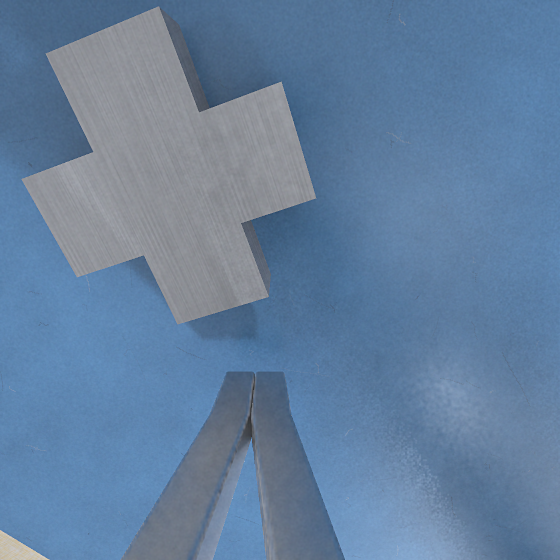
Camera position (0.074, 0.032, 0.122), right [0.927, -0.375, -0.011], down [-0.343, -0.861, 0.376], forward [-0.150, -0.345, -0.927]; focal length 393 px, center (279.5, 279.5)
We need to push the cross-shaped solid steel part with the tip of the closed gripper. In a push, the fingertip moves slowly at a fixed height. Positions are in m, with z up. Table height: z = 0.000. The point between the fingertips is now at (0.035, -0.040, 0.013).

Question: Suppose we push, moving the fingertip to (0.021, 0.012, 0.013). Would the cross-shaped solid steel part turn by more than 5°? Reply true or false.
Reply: true
